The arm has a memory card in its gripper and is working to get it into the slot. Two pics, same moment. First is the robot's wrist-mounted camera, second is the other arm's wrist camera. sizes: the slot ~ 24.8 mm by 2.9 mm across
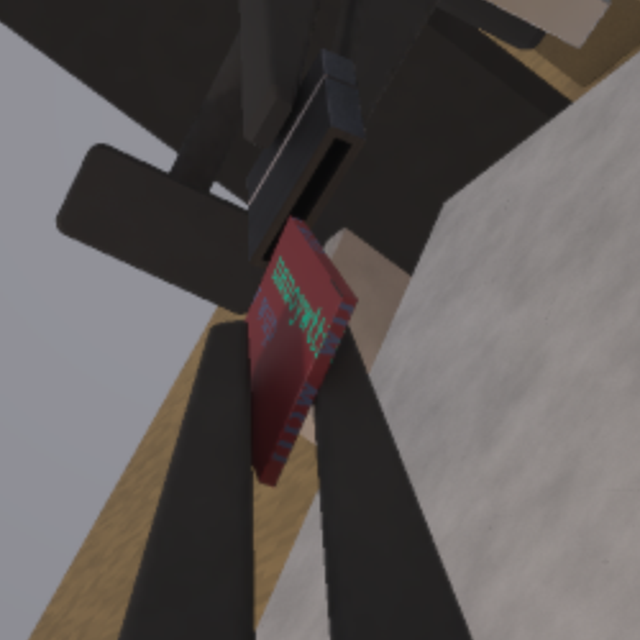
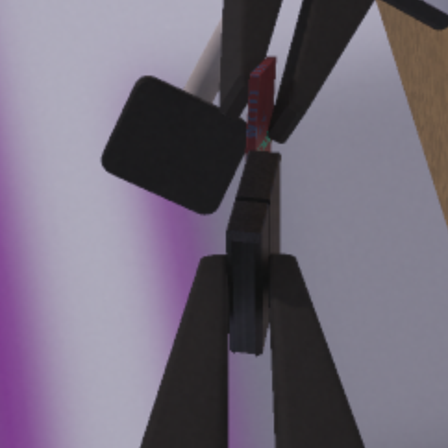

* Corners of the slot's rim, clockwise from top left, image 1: (335, 137), (353, 144), (278, 265), (260, 259)
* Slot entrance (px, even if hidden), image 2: (264, 211)
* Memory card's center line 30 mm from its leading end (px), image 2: (268, 107)
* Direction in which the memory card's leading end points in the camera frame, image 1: [-0.17, -0.19, 0.97]
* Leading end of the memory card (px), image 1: (262, 297)

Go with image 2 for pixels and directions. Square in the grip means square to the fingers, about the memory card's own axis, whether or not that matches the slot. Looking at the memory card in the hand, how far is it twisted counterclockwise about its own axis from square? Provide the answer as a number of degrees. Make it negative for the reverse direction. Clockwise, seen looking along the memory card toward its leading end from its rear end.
-26
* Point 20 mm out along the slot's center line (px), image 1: (312, 289)

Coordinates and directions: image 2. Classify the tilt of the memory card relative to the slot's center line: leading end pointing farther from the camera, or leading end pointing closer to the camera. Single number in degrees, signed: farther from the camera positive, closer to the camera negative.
-22
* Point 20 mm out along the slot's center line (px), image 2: (279, 151)
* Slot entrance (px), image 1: (305, 203)
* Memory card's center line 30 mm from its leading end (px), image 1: (305, 385)

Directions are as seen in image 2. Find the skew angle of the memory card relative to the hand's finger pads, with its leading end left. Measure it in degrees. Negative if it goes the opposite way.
9
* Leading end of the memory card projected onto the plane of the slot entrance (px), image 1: (259, 210)

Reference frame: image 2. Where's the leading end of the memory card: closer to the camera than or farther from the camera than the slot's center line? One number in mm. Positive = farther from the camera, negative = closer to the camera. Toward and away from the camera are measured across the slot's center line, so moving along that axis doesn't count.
-2.8

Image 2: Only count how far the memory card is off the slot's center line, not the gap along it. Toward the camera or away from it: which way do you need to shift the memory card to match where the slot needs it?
Away
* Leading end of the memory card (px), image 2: (251, 133)
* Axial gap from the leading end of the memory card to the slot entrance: 20.0 mm
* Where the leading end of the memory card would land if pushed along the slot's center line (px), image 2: (234, 191)

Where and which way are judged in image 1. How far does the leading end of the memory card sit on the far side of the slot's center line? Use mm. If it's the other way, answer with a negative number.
0.8
